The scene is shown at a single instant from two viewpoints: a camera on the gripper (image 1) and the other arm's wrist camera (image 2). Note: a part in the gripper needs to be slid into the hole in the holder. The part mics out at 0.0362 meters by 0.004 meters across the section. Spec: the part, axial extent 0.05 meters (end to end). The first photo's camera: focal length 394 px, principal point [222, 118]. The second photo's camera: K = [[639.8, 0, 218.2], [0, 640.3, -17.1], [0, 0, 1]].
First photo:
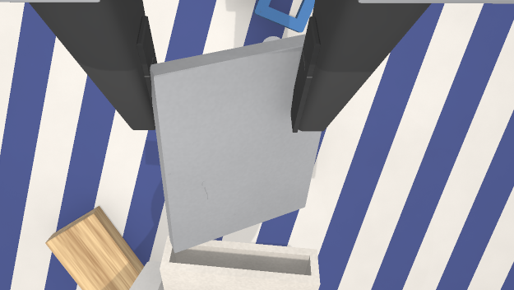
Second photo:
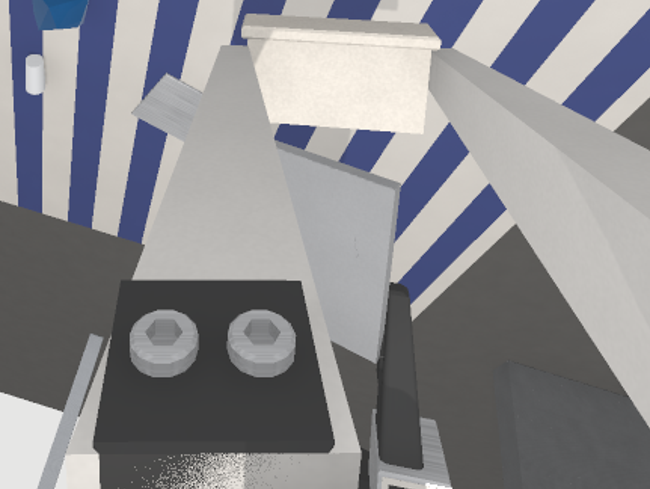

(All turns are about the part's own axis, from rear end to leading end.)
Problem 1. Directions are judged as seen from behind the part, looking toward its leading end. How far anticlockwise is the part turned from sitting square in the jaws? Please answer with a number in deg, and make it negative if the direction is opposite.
24
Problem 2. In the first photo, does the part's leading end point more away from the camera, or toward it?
away
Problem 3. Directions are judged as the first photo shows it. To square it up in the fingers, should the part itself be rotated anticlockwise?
no
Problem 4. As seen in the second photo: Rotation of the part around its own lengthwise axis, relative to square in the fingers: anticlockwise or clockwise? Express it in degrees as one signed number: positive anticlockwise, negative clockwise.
-24
